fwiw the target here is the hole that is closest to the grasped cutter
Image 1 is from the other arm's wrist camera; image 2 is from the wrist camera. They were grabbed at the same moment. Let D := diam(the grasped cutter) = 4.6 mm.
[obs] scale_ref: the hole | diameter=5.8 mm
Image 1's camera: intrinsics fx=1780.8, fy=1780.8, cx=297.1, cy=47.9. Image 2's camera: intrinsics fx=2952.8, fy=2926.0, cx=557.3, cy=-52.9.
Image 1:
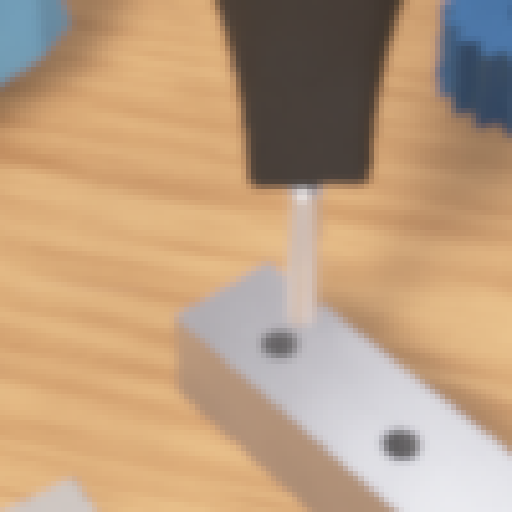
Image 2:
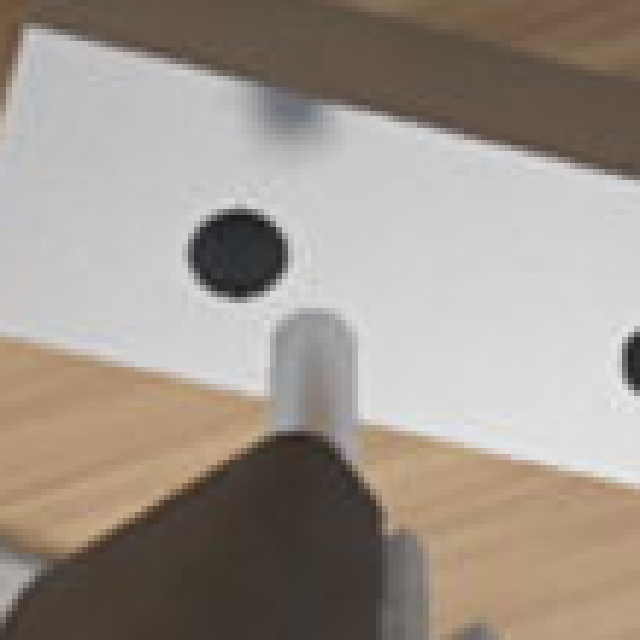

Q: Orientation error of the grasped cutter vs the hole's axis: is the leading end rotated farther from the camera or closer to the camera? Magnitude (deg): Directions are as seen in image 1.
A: closer, 1°

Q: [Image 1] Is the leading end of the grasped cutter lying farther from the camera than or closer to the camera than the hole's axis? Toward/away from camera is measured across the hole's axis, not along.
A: closer

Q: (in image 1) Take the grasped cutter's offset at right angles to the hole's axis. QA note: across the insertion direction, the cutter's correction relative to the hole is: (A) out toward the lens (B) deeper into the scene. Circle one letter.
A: B
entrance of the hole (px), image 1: (280, 343)
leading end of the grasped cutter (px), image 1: (302, 317)
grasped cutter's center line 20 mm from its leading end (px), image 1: (305, 208)
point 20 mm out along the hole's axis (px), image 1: (282, 240)
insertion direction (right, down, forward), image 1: [-0.02, 0.81, 0.59]
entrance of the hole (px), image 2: (238, 254)
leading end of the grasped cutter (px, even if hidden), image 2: (313, 342)
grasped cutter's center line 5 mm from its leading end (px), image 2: (312, 386)
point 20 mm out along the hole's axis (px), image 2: (226, 433)
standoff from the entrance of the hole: 8 mm
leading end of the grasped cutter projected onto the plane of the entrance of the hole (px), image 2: (314, 271)
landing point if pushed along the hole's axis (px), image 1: (300, 359)
